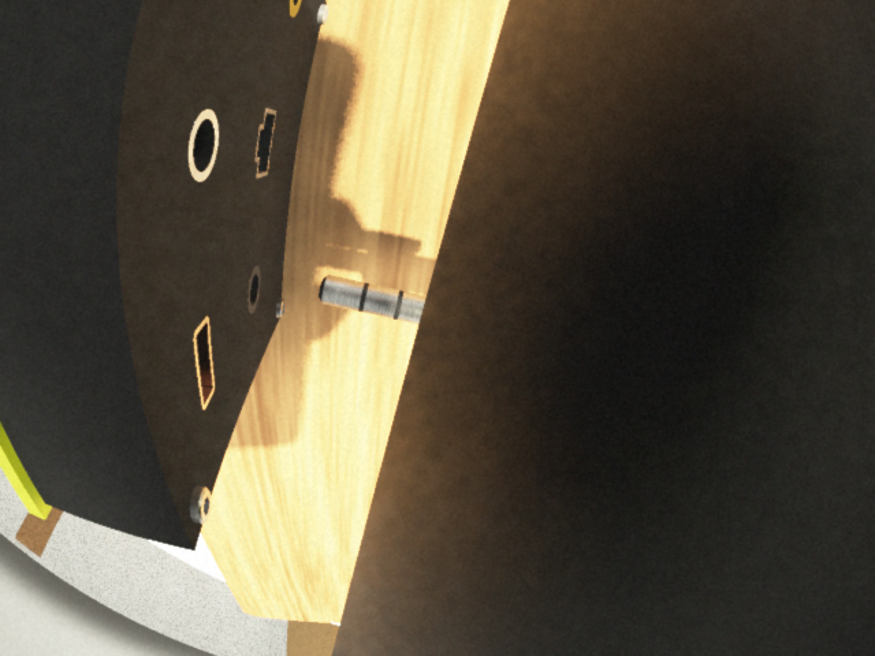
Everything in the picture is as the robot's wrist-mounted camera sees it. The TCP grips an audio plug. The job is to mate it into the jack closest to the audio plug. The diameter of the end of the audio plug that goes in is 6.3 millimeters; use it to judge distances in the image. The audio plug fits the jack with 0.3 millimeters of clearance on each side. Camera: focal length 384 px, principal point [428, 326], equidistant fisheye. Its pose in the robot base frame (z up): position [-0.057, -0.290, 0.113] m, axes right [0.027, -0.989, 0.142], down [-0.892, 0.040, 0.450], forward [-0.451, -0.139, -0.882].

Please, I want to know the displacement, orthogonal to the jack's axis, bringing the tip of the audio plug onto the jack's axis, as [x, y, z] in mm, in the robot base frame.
[-1.9, 0.3, 0.7]
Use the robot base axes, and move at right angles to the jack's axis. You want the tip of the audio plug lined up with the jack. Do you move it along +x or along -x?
-x
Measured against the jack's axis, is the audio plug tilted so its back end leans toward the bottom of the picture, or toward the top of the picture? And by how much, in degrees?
Down, 5°
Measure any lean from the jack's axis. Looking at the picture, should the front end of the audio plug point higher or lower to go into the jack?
lower
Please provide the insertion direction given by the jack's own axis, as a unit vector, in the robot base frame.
[0.18, 0.98, 0.00]
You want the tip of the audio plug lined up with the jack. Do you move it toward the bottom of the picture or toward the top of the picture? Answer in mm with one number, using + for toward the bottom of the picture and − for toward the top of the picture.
2.1
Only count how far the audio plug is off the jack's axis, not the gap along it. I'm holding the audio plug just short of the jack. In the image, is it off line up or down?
up
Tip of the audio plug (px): [321, 288]
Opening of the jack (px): [254, 289]
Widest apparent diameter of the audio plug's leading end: 21 px
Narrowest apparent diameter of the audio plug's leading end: 3 px
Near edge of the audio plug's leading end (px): [319, 287]
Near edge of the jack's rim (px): [250, 289]
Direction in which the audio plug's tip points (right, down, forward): [-0.97, -0.22, -0.12]
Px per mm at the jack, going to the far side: 1.1
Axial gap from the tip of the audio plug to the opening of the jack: 14.9 mm
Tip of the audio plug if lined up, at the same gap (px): [320, 297]
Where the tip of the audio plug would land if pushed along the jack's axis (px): [255, 280]
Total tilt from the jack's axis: 8°
